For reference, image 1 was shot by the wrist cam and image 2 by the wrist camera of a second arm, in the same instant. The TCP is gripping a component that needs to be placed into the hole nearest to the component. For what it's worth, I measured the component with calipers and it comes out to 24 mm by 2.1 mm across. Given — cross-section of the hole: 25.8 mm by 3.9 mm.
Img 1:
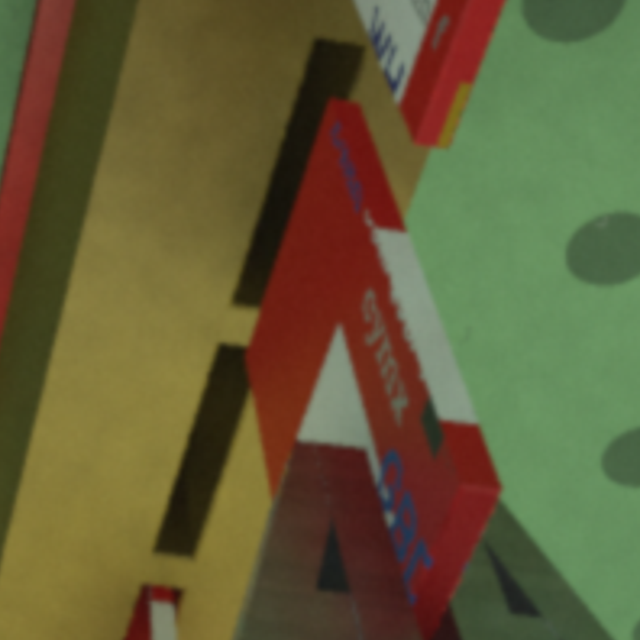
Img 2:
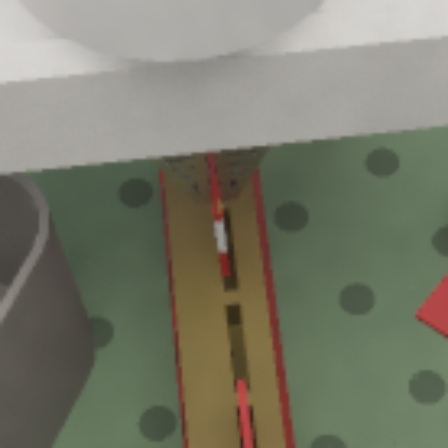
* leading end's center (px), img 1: (298, 234)
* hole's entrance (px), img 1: (295, 183)
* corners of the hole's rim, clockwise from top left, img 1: (315, 39), (367, 47), (277, 312), (231, 306)
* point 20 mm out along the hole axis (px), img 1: (349, 383)
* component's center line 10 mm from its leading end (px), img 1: (325, 335)
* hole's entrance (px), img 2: (226, 249)
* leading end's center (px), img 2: (221, 238)
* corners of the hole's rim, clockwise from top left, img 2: (215, 209), (228, 208), (238, 289), (224, 291)
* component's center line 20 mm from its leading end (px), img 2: (216, 198)
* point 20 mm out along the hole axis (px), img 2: (221, 210)
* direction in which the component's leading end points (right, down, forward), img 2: [0.00, 0.44, 0.90]
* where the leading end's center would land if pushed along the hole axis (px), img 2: (223, 249)
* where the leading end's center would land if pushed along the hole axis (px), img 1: (285, 181)
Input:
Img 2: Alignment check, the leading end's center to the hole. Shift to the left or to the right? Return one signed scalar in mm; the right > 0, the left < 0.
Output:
0.8
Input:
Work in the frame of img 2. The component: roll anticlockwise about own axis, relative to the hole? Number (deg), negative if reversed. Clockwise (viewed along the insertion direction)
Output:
0.0
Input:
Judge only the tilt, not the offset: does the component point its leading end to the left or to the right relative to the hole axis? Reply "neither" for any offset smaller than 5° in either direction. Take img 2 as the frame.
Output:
neither
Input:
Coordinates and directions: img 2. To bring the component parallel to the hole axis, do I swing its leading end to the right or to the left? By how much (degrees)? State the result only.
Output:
0.1° right
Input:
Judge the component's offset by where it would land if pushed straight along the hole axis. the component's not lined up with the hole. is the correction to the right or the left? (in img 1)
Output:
to the right
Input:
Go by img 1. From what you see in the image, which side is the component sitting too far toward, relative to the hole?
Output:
The left
